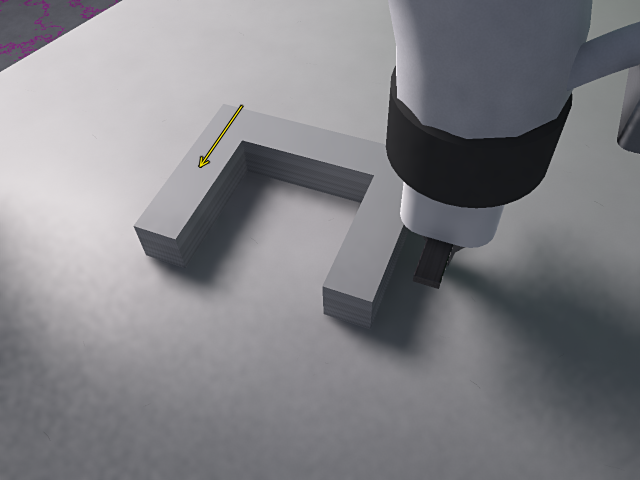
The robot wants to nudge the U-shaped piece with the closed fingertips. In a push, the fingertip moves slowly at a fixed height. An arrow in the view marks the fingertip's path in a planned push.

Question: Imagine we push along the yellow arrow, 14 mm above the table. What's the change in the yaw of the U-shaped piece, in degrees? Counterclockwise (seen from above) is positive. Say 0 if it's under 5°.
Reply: 25
